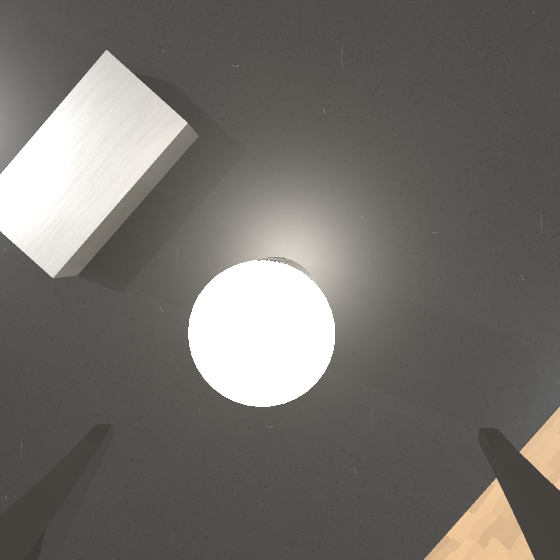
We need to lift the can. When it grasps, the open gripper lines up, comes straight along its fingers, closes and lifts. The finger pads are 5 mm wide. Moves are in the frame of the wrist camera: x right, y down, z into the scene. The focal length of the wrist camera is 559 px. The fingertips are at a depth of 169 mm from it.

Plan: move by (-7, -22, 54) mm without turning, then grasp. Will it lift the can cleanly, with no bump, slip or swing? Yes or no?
Yes

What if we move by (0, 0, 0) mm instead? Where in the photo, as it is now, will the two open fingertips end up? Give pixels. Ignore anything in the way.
(114, 429) and (478, 433)
